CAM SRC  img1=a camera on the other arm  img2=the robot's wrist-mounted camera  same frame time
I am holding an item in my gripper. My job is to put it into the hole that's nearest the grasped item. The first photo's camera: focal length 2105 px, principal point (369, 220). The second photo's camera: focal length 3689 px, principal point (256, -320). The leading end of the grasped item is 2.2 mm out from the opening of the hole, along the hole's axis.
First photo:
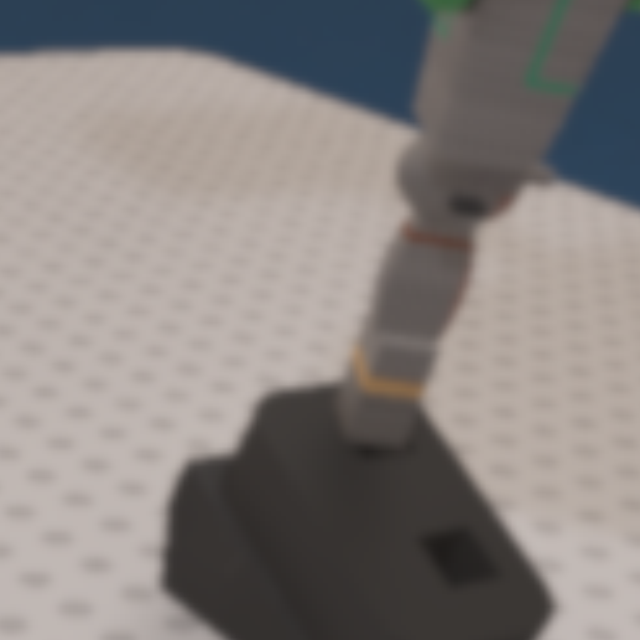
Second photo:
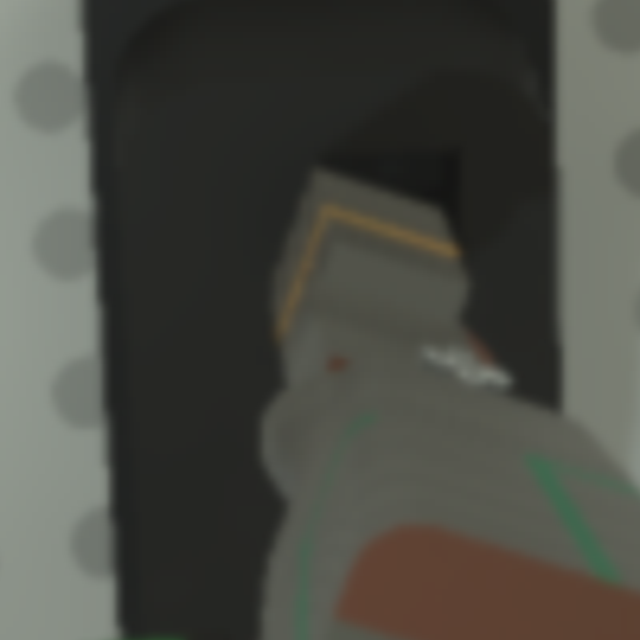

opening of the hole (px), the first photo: (374, 430)
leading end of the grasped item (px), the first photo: (368, 427)
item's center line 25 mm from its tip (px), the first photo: (423, 276)
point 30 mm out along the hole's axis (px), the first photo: (458, 272)
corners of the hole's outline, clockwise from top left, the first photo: (331, 411), (384, 403), (416, 450), (363, 459)
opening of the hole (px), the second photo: (390, 218)
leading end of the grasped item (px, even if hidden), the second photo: (353, 248)
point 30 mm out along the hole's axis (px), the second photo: (438, 451)
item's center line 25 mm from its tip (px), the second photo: (392, 377)
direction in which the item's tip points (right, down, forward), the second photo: [-0.06, -0.14, 0.99]
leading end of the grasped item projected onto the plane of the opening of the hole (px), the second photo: (350, 233)
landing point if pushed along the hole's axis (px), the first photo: (362, 438)
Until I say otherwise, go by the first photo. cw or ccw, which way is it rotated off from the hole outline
cw
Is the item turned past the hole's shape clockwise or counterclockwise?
clockwise
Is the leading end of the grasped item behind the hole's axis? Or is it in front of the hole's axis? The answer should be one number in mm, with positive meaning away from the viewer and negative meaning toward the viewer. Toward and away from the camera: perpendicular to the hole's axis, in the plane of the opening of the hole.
-2.5
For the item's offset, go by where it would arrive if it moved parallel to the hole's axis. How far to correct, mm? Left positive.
-1.0 mm
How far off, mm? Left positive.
1.0 mm
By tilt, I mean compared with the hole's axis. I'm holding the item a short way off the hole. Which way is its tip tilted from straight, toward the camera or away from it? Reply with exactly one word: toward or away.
toward
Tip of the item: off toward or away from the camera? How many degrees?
Toward, 7°
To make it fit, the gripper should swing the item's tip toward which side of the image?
Left
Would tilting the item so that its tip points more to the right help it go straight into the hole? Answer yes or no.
no
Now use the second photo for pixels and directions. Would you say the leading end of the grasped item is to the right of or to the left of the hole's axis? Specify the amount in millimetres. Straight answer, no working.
2.7 mm left
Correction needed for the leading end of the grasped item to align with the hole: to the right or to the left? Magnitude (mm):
2.7 mm right
